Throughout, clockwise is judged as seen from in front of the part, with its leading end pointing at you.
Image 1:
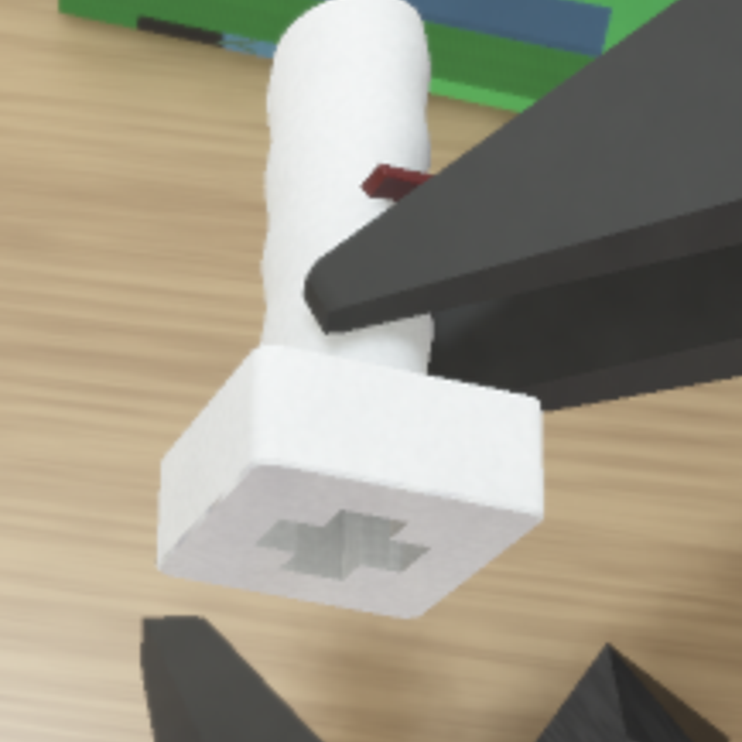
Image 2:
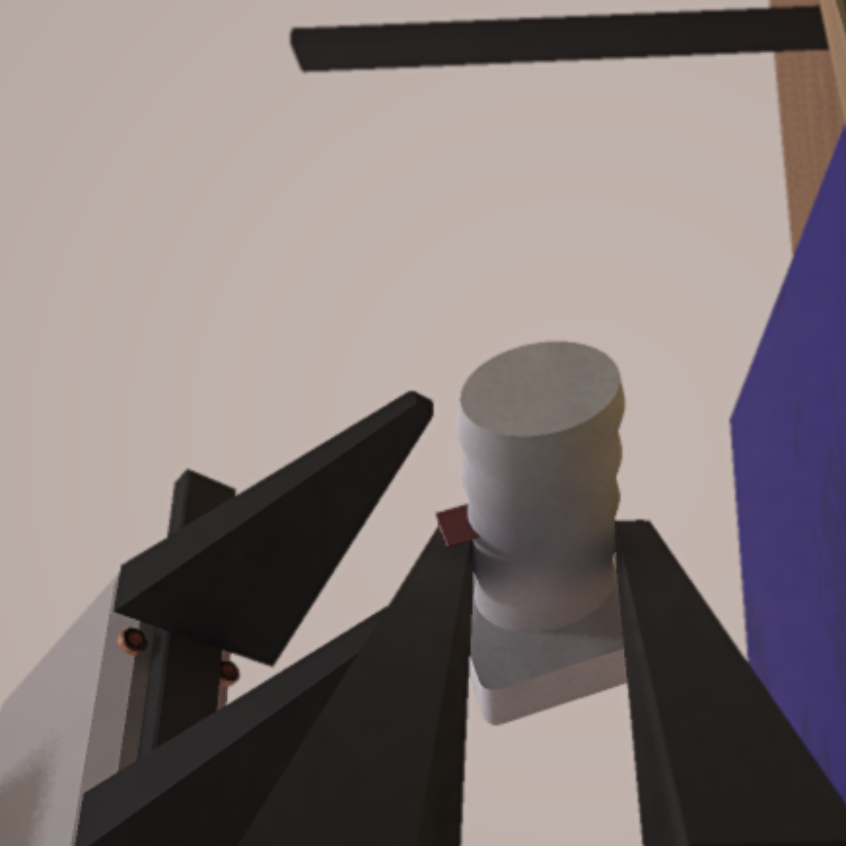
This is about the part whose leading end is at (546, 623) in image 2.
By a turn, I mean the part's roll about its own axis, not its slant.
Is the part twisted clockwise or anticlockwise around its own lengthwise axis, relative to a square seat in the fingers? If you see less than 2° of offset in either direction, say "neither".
Clockwise
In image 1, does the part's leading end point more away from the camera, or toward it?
Toward
